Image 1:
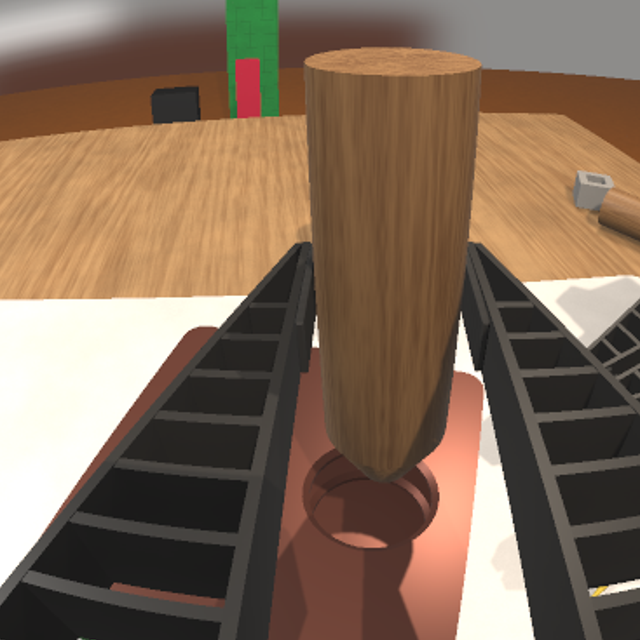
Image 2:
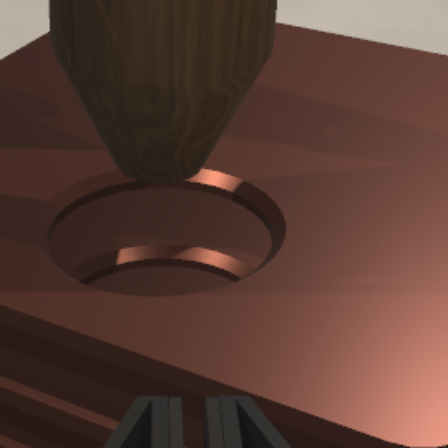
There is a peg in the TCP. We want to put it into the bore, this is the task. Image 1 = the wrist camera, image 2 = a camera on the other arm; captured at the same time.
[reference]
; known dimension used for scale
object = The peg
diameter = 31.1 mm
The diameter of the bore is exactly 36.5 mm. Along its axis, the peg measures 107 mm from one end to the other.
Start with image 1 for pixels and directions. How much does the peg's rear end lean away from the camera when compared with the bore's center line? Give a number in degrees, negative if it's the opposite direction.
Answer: +1.4
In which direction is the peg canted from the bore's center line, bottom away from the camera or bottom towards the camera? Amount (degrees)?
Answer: 1.4 degrees towards
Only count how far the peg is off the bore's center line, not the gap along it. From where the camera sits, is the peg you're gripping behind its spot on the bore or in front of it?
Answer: Behind
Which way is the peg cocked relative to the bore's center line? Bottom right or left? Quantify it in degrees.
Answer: 2.3 degrees right
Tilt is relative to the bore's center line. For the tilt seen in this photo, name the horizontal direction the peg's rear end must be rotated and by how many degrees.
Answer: Right, 2.3°
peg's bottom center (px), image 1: (384, 464)
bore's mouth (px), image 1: (370, 492)
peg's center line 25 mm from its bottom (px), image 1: (386, 403)
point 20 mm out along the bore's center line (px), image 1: (373, 452)
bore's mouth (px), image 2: (159, 225)
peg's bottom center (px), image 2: (159, 163)
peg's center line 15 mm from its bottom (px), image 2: (161, 66)
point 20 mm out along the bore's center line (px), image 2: (157, 107)
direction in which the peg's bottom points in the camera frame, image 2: [-0.02, 0.78, 0.62]
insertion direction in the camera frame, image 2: [0.02, 0.77, 0.64]
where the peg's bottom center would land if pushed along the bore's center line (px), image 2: (160, 236)
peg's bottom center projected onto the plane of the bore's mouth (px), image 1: (381, 489)
